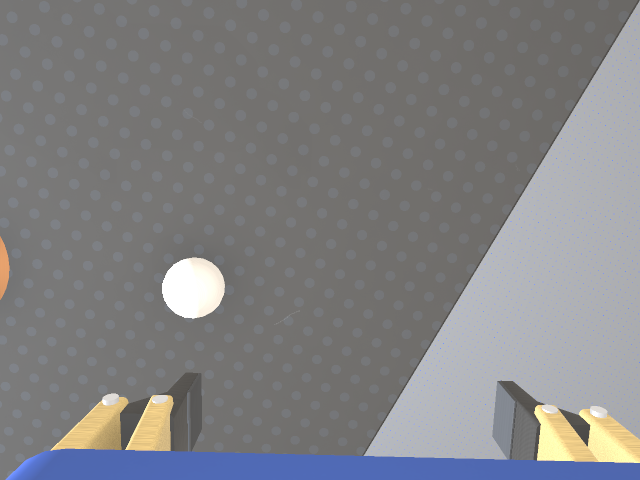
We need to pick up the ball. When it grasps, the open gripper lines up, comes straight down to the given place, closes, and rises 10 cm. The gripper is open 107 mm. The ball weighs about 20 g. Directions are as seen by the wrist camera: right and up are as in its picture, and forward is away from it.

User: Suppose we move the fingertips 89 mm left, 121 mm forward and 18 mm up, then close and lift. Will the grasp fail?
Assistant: Yes.

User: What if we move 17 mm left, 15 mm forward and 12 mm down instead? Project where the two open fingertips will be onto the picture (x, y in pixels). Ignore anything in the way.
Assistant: (167, 418) and (436, 425)

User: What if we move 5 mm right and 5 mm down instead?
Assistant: (215, 415) and (508, 423)

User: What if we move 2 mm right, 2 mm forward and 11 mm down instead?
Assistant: (209, 428) and (499, 435)

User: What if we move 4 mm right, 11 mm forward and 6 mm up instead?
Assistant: (219, 375) and (494, 382)
